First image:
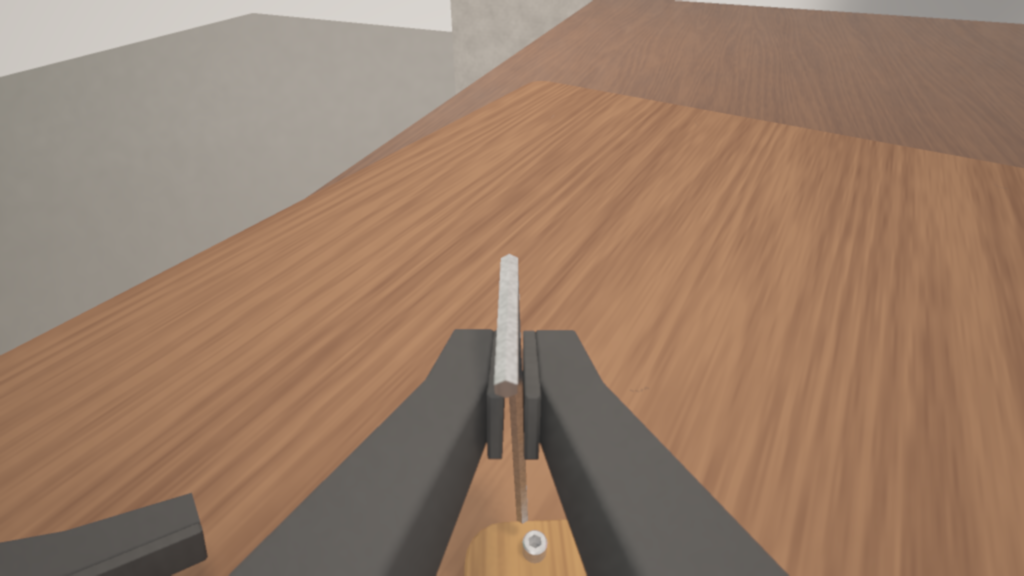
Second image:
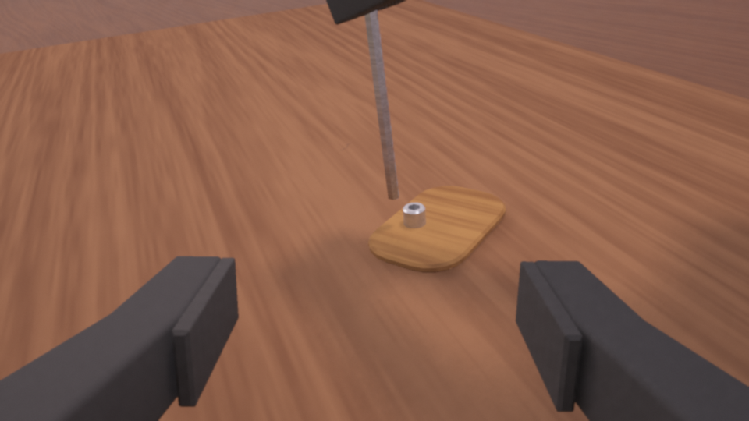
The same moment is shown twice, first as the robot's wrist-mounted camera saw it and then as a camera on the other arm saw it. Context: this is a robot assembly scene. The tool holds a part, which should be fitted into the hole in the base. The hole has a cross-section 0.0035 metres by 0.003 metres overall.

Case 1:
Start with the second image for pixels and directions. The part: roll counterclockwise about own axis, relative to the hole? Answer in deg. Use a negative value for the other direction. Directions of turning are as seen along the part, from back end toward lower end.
-3.3
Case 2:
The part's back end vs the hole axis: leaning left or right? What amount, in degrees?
Left, 2.5 degrees
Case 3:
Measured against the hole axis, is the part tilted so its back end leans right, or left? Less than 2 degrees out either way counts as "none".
Left
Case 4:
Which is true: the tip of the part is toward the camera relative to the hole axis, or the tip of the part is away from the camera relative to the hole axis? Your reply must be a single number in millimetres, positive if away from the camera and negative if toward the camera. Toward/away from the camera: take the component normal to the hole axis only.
-0.1
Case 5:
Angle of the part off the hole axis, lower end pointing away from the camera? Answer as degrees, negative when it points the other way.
1.3
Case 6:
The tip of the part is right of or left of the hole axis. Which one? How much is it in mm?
Left, 5.1 mm
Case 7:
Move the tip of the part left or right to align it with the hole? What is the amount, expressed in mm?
Right, 5.1 mm
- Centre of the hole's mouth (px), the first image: [535, 541]
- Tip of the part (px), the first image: [522, 518]
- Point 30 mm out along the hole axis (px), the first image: [539, 468]
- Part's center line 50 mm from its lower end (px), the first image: [514, 371]
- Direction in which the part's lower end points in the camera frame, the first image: [0.04, 0.80, 0.59]
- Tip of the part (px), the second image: [393, 197]
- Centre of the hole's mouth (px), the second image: [413, 207]
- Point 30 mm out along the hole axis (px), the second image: [407, 96]
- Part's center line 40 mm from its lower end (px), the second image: [374, 44]
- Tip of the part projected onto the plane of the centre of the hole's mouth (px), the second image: [394, 208]
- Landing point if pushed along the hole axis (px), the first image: [522, 524]
